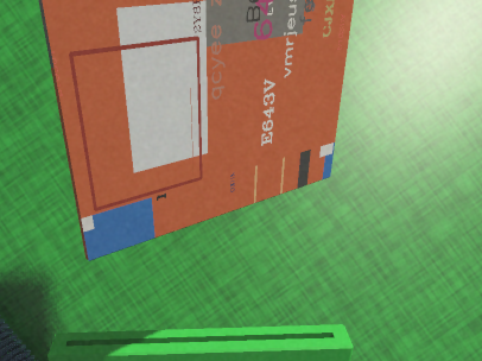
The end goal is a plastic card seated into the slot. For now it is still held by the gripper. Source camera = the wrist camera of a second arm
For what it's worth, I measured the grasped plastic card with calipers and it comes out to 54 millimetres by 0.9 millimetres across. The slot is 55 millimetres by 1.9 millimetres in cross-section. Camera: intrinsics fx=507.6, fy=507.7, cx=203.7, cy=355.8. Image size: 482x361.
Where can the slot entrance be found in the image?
[200, 339]

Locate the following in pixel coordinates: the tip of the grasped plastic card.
[225, 212]

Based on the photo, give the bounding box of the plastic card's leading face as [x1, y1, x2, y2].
[94, 178, 325, 259]

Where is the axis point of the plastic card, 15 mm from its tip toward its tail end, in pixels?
[226, 120]

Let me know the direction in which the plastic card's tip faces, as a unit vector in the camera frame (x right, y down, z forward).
[0.02, 0.78, 0.62]

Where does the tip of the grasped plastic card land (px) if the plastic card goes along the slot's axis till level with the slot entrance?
[224, 336]

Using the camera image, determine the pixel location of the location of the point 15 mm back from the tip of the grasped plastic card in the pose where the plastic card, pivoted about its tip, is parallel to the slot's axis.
[226, 120]

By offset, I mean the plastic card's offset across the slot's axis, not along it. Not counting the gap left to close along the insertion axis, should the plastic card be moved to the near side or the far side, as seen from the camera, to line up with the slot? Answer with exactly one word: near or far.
near

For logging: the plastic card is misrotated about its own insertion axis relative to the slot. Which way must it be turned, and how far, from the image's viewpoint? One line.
clockwise 37 degrees

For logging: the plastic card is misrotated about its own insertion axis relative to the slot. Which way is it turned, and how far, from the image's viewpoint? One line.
counterclockwise 37 degrees

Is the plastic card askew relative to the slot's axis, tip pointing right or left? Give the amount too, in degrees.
0°

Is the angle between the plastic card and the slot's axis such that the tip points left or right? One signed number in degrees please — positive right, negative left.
0

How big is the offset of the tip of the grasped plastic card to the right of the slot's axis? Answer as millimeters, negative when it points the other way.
5.1

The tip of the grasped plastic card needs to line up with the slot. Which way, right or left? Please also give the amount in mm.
5.1 mm left
